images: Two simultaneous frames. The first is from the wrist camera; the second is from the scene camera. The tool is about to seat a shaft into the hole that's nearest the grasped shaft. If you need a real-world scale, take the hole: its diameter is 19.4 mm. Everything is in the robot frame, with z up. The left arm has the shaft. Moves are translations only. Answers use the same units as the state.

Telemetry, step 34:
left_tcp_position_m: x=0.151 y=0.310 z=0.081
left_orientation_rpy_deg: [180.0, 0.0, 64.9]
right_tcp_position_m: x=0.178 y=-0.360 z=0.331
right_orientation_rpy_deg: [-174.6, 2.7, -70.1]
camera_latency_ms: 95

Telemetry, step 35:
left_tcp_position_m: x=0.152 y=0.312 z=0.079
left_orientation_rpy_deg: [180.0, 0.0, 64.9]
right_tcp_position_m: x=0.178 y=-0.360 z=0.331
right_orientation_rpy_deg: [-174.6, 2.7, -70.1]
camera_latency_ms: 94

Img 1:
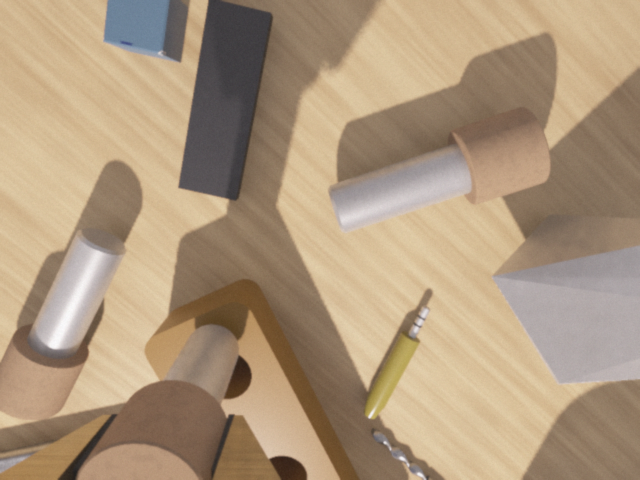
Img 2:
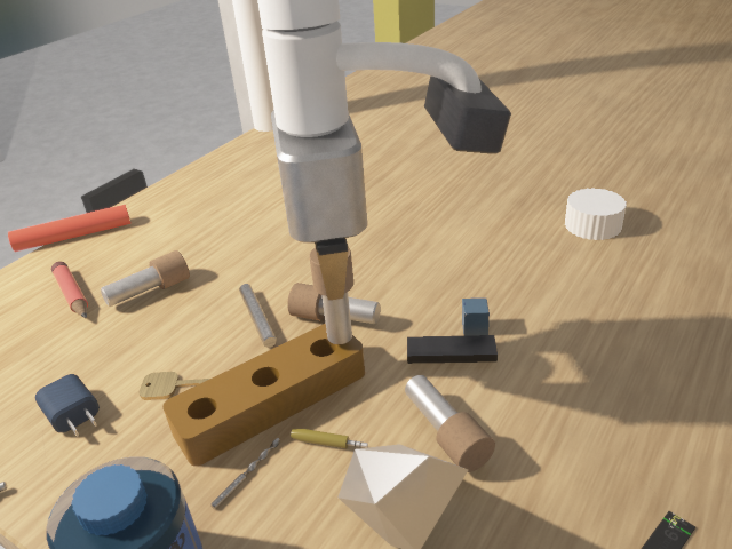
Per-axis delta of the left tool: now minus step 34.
x=0.001 y=0.002 z=-0.002
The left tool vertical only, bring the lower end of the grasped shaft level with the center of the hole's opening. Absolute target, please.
x=0.152 y=0.312 z=0.074
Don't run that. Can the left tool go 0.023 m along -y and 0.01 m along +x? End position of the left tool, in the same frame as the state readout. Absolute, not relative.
x=0.162 y=0.289 z=0.079
